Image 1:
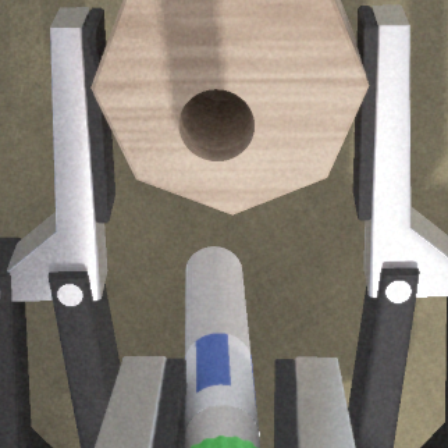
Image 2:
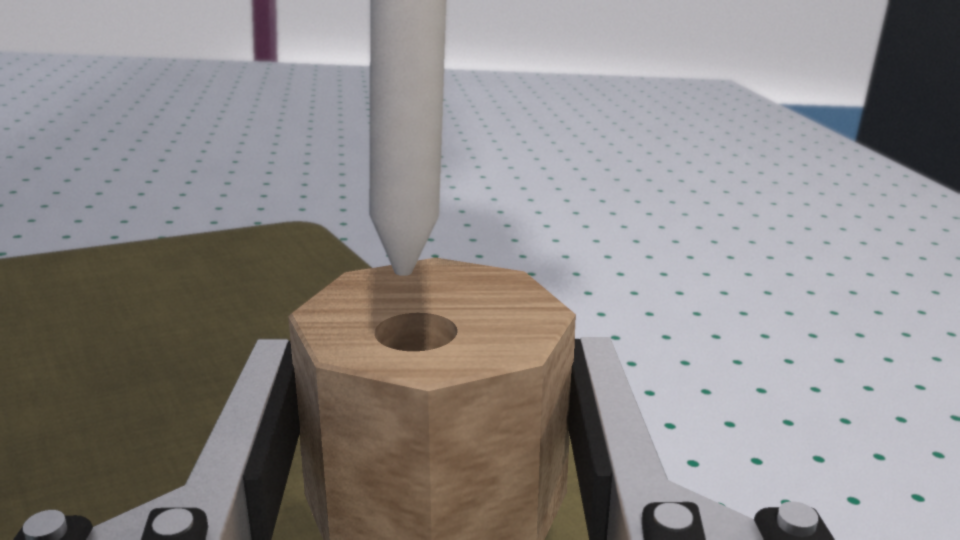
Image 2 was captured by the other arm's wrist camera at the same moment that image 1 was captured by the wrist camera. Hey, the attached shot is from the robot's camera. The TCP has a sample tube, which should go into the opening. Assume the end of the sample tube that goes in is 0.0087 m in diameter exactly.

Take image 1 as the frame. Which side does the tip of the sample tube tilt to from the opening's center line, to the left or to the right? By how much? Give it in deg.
left, 3°
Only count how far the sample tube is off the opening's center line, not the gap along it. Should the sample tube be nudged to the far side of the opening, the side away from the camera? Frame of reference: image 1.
No
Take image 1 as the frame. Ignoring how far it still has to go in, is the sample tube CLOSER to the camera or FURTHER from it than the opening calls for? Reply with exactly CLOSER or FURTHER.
FURTHER
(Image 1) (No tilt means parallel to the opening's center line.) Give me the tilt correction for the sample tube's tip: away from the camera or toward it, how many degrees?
Toward the camera, 2°
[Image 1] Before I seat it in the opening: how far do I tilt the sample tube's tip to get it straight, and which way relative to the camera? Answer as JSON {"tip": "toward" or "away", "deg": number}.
{"tip": "toward", "deg": 2}
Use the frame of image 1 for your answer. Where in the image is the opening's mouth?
[216, 125]
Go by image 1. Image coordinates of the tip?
[212, 252]
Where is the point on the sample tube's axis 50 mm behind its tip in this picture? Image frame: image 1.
[220, 415]
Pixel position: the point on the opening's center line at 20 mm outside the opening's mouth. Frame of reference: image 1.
[213, 169]
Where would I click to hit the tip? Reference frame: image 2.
[403, 272]
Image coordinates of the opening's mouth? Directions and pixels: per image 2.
[416, 331]
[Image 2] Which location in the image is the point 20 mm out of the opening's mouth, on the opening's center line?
[412, 205]
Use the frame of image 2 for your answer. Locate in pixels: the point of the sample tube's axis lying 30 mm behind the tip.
[407, 30]
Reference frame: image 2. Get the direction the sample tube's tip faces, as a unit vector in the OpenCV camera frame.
[-0.05, 0.93, 0.37]
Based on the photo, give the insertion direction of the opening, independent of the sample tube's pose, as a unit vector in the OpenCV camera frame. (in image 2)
[0.00, 0.91, 0.40]
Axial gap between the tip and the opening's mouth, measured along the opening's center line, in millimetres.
16 mm
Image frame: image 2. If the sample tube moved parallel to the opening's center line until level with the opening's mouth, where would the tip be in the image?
[406, 384]
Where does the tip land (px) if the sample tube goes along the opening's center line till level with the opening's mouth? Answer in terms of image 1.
[215, 211]
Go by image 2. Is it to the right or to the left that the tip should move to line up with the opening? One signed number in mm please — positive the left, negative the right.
-2
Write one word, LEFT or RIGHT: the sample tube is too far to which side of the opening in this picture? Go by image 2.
LEFT
